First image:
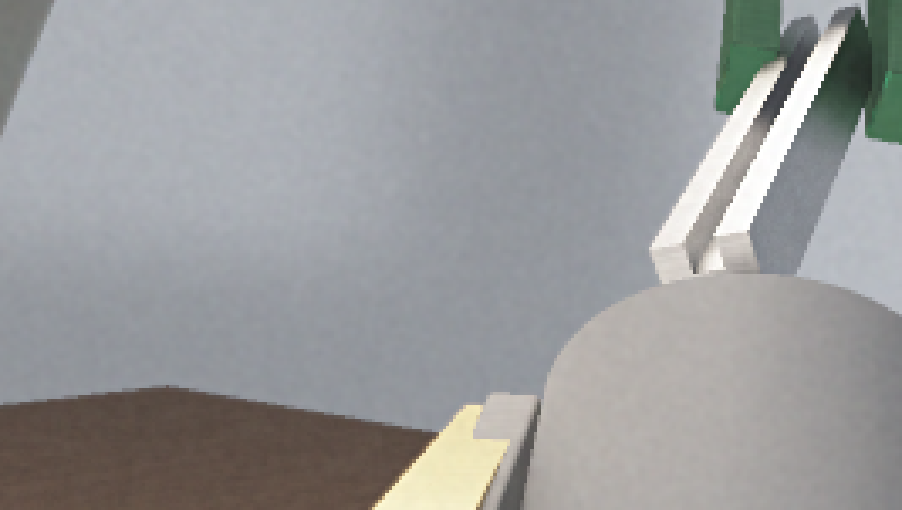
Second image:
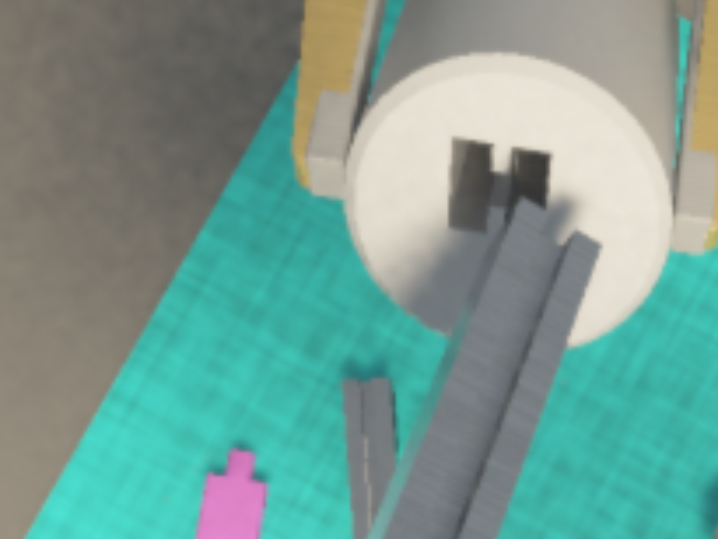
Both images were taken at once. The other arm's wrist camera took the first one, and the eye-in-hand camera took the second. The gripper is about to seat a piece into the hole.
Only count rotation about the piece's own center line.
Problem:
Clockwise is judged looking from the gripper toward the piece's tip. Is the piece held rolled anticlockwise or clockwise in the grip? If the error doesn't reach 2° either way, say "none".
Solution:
clockwise
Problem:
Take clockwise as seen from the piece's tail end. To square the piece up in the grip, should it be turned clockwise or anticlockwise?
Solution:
anticlockwise
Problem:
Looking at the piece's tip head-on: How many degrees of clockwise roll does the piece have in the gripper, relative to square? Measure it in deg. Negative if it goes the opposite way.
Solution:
-29
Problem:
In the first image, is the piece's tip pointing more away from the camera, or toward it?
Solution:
toward
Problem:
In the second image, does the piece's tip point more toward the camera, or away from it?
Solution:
away
